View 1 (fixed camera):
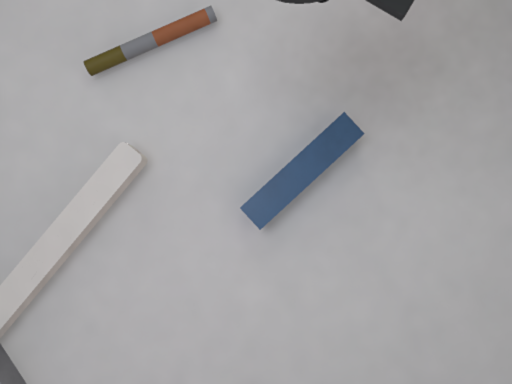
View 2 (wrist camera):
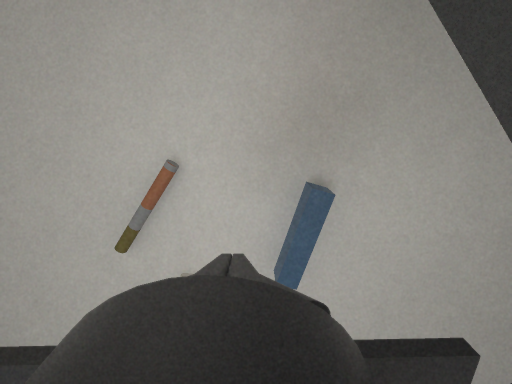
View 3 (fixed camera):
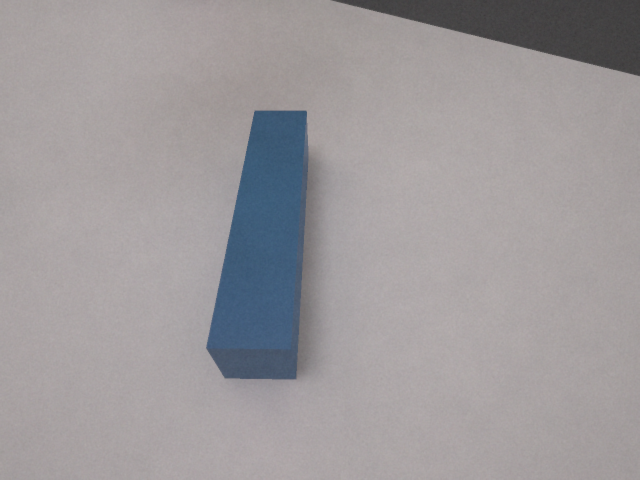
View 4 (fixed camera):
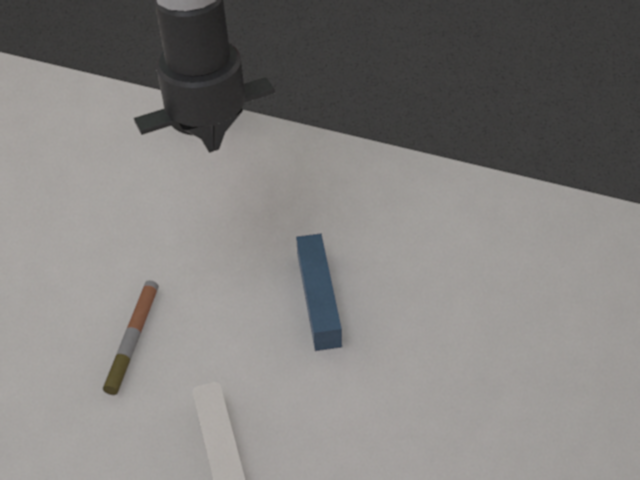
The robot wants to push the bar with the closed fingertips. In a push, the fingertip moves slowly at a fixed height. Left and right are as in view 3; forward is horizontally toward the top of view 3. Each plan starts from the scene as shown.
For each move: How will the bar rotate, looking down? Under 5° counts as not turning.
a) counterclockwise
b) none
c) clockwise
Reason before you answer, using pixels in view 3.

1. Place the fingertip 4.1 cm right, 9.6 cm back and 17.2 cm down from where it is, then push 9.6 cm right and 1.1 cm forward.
Center of mass: (272, 223)
Path: (144, 304) to (377, 280)
Looking along the push, its line passes 3.7 cm right of the center of mass.
Pushing on the right turns it counterclockwise.
Answer: a

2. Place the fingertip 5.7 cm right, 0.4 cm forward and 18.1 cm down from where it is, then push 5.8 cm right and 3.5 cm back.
Center of mass: (272, 223)
Path: (224, 157) to (324, 200)
Looking along the push, its line passes 3.2 cm left of the center of mass.
Pushing on the left turns it clockwise.
Answer: c

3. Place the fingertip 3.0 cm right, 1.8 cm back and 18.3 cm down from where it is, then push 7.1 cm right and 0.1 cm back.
Center of mass: (272, 223)
Path: (171, 186) to (299, 187)
Looking along the push, its line passes 3.4 cm left of the center of mass.
Pushing on the left turns it clockwise.
Answer: c

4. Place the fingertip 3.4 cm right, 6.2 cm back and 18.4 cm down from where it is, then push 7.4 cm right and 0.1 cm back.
Center of mass: (272, 223)
Path: (158, 252) to (311, 253)
Looking along the push, its line passes 0.9 cm right of the center of mass.
Pushing on the right turns it counterclockwise.
Answer: a

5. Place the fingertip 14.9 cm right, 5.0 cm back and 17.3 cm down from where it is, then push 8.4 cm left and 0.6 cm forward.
Center of mass: (272, 223)
Path: (394, 218) to (222, 209)
Looking along the push, its line passes 0.8 cm right of the center of mass.
Pushing on the right turns it counterclockwise.
Answer: a

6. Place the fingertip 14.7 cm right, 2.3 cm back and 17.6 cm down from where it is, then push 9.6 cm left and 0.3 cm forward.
Center of mass: (272, 223)
Path: (384, 183) to (204, 181)
Looking along the push, its line passes 3.2 cm right of the center of mass.
Pushing on the right turns it counterclockwise.
Answer: a
